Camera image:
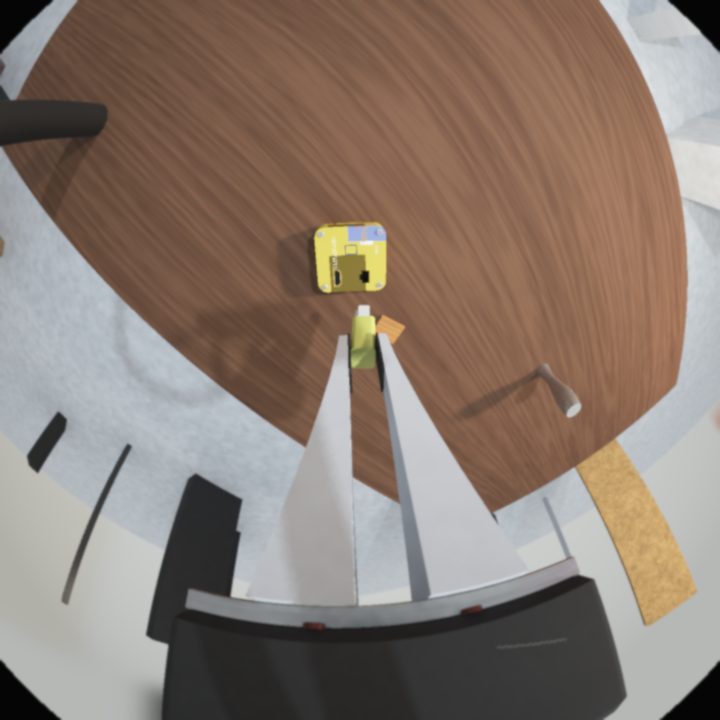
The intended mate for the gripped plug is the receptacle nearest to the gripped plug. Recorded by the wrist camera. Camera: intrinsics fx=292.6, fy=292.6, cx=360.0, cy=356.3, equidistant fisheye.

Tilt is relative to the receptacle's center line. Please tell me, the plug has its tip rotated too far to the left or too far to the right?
Too far to the right.
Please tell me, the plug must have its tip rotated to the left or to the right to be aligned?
To the left.
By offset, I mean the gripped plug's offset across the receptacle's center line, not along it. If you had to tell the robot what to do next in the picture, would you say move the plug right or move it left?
I'd say move it right.
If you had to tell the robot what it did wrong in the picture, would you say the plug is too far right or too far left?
I'd say it's too far left.
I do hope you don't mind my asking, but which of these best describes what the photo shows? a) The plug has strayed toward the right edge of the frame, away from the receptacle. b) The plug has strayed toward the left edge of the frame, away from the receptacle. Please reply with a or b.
b
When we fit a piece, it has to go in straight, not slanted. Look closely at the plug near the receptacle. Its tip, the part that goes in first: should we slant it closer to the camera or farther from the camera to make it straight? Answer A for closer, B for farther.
B
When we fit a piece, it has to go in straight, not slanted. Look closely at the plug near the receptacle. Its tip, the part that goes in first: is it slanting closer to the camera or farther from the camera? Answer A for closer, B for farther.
A
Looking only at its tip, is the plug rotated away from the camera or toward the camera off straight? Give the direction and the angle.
Toward the camera, 3°
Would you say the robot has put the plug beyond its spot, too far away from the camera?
No
